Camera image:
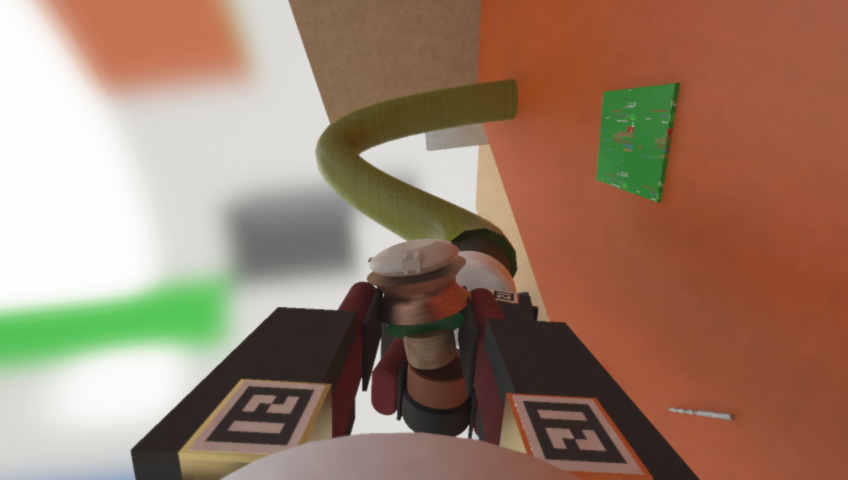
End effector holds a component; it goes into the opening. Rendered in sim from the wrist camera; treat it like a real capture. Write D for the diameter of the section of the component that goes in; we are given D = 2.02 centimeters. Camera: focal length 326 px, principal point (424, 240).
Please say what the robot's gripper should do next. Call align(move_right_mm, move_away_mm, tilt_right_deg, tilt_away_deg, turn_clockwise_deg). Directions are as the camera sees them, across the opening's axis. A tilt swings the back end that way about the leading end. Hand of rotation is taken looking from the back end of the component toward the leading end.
align(3.3, -0.5, 13, 0, 0)
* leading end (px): (432, 355)
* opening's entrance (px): (440, 362)
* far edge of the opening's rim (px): (440, 348)
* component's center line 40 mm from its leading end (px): (414, 260)
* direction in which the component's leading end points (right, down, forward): [0.17, 0.97, 0.18]
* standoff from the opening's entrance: 2 mm
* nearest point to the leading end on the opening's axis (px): (440, 357)
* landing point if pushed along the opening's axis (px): (431, 360)
